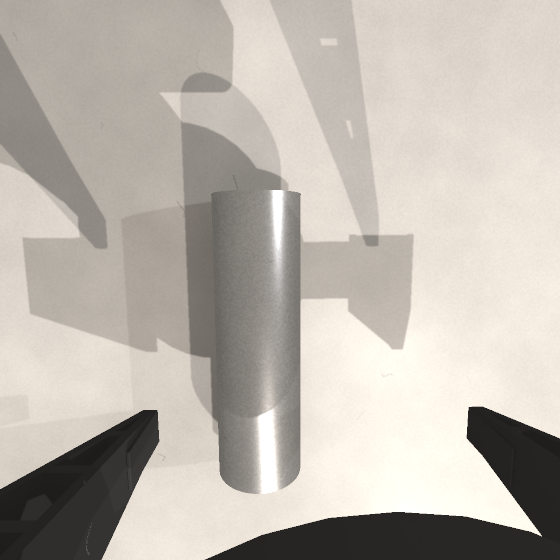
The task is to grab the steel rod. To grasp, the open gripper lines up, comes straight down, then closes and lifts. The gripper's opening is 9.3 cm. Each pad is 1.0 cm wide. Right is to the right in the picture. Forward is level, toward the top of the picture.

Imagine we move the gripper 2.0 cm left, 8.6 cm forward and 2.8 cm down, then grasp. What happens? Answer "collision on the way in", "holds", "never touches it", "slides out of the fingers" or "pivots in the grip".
never touches it
